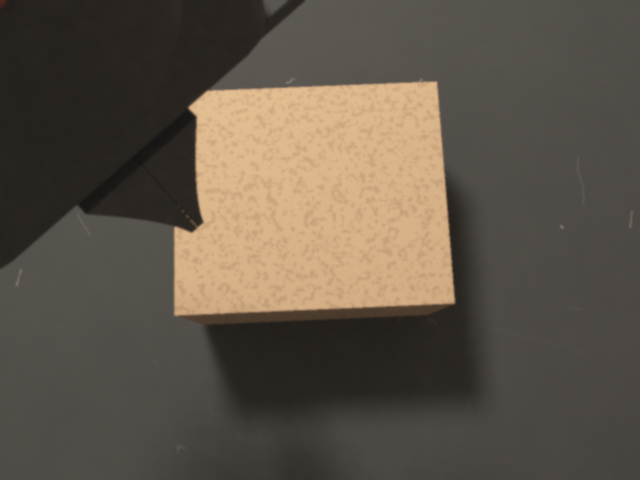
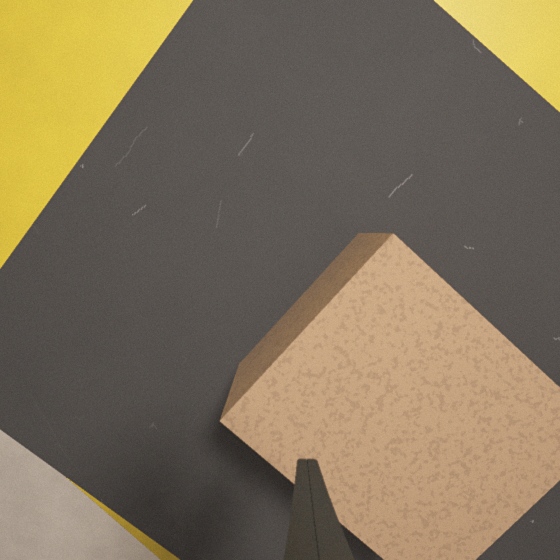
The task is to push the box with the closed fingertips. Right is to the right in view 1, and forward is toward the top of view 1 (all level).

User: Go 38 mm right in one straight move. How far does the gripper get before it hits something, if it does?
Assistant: All the way
